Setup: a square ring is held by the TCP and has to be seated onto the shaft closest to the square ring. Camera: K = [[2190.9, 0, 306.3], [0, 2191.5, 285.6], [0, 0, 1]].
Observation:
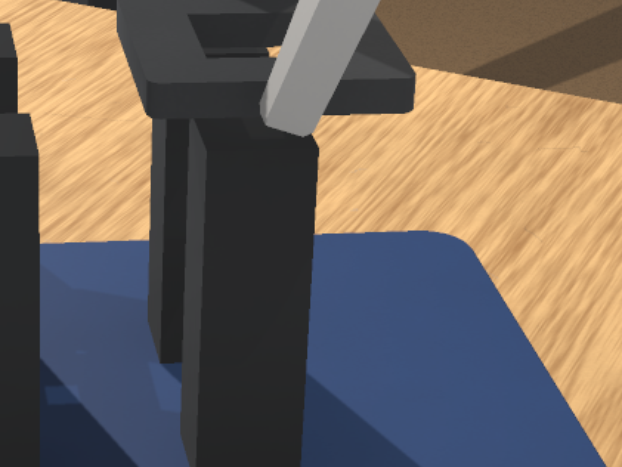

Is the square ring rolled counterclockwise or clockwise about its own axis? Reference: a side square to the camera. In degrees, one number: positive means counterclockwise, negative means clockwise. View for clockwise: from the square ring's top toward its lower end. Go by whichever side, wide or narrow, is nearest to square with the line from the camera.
10.9
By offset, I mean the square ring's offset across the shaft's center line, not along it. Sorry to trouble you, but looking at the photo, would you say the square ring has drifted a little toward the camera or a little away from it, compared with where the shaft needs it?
away
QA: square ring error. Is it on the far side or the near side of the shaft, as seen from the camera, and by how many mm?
Far side, 3.2 mm
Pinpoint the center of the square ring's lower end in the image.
(259,69)
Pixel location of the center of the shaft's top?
(253,128)
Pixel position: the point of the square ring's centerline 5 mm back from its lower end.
(260,39)
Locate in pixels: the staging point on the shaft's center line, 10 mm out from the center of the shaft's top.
(256,69)
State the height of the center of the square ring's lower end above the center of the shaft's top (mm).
8.9 mm
